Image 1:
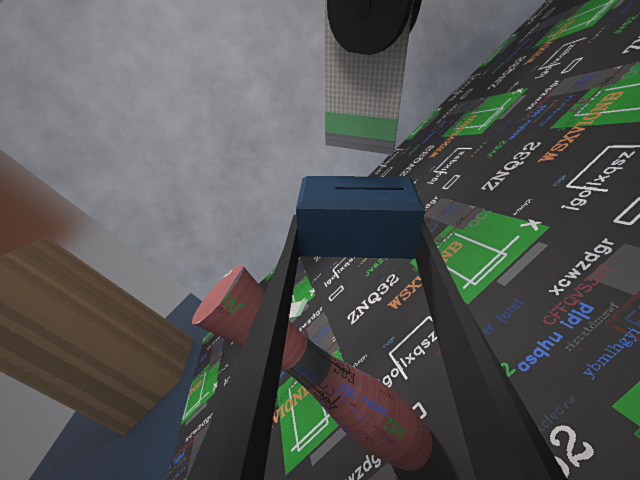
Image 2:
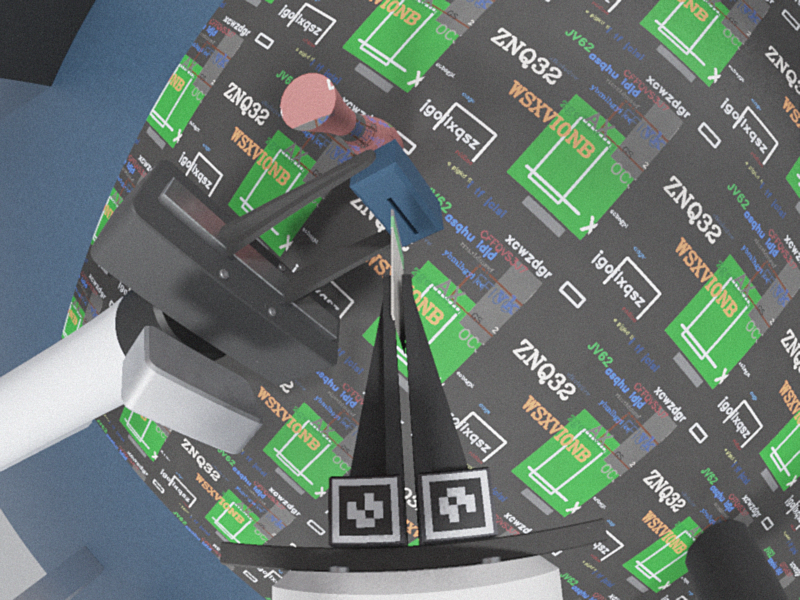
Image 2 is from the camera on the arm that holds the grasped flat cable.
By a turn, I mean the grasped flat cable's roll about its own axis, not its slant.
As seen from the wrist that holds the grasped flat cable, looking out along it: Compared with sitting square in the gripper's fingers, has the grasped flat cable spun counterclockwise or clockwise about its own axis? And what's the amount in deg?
counterclockwise, 8°
